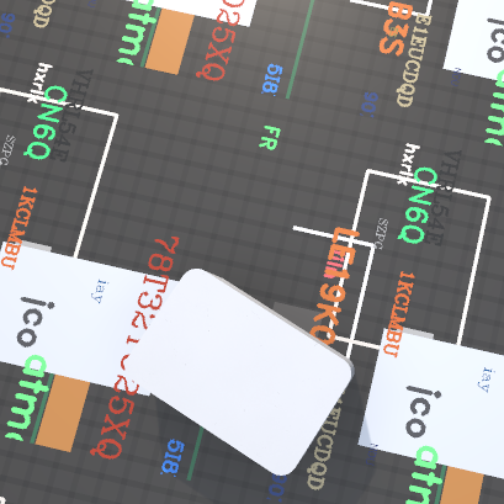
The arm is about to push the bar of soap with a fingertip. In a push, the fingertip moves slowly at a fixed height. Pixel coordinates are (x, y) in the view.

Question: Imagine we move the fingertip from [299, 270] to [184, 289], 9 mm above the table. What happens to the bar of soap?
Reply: It slides, and turns counterclockwise by about 20° (seen from above).
